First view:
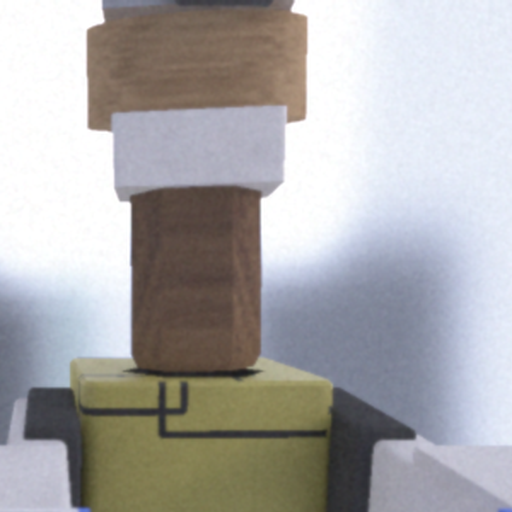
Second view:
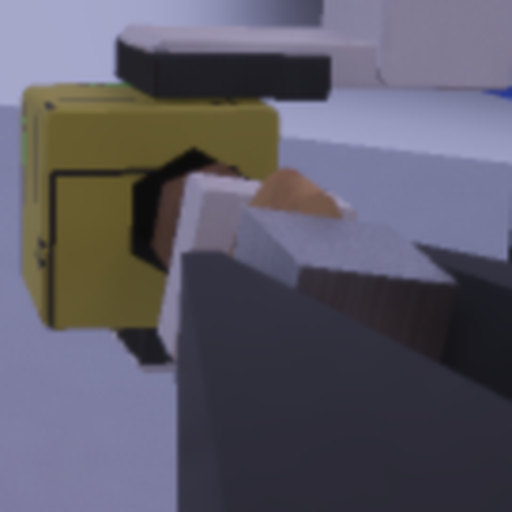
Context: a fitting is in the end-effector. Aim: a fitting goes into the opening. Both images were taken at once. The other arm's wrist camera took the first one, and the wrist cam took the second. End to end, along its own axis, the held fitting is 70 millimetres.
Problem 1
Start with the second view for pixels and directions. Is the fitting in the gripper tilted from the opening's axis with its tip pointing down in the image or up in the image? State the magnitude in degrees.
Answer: Up, 1.0 degrees
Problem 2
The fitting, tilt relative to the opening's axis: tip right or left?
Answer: Right
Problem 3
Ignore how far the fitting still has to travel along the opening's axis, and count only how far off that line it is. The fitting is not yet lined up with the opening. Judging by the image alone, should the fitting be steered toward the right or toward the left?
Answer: Toward the left
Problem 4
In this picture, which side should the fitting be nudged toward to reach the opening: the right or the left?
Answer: It should be nudged toward the left.
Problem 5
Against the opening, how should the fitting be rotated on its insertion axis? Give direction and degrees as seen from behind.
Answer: Anticlockwise 8.6°
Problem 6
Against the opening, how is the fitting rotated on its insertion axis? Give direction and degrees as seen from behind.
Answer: Clockwise 8.6°
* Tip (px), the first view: [195, 367]
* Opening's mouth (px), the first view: [193, 370]
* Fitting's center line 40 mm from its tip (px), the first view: [195, 79]
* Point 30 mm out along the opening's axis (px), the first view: [197, 160]
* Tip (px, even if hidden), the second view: [206, 219]
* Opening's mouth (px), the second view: [191, 217]
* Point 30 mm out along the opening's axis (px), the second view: [246, 270]
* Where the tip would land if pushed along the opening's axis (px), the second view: [205, 217]
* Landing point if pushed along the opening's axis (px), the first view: [195, 372]
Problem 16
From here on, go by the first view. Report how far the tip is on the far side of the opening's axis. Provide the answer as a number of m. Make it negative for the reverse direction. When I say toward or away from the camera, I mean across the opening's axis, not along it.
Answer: -0.0021
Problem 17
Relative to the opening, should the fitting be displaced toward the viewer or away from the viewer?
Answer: Away from the viewer
